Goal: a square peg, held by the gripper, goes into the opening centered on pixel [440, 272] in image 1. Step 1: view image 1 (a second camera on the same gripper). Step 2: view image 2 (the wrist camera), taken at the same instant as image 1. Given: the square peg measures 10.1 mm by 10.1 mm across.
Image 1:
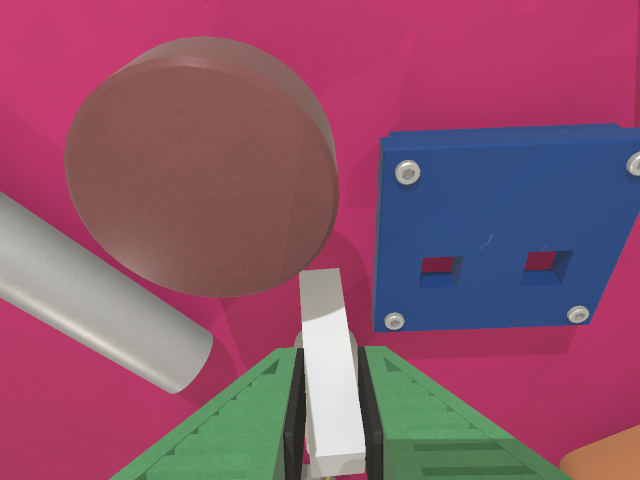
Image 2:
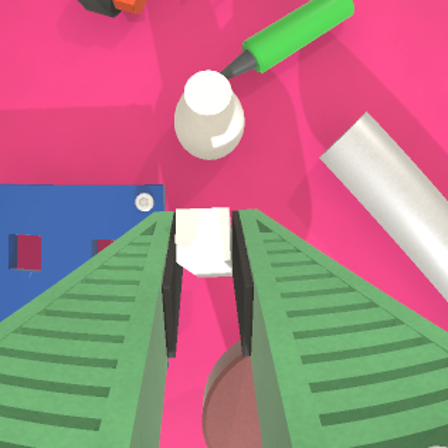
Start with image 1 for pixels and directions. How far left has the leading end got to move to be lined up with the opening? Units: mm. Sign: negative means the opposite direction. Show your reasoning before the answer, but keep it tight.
Leading end at [319, 282], opening at [440, 272]
Gap along the axis ≈ 3.1 mm
Pushed straight in, it lands at [319, 275]
Its miss has a component of 119.4 px left
Scale that way ≈ 3.82 px/mm
Offset = 119.4 / 3.82 = 31.3 mm
Answer: -31.3

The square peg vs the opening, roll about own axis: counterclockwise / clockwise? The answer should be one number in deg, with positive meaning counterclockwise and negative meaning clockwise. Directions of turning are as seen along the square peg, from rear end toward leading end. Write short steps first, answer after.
Across its leading end, its midline runs from [299, 284] to [338, 281]
Matched to the opening, that would run from [299, 284] to [338, 281]
So it's rolled about 0°
Answer: 0

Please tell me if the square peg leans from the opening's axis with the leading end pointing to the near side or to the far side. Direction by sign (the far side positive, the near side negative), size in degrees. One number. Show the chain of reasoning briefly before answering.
If it were straight, the square peg would be seen about 40° from end-on
It's seen about 49° from end-on
Its rear end leans 49 - 40 = 9° to the far side, so its leading end points to the near side
Answer: -9

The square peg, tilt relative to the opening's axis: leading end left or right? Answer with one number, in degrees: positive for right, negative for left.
-1

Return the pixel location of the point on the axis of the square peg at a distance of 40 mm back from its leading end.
[335, 440]

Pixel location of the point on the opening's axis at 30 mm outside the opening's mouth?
[476, 364]

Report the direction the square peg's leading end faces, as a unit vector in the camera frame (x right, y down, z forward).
[-0.08, -0.68, 0.73]

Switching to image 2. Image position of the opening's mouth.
[108, 256]

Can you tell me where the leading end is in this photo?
[215, 259]

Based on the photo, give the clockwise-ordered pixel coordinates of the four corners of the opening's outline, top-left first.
[91, 239], [125, 240], [125, 274], [91, 273]

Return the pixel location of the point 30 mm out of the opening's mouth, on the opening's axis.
[77, 260]

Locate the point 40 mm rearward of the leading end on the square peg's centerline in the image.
[204, 238]

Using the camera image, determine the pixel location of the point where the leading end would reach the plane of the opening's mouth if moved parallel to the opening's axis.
[215, 259]
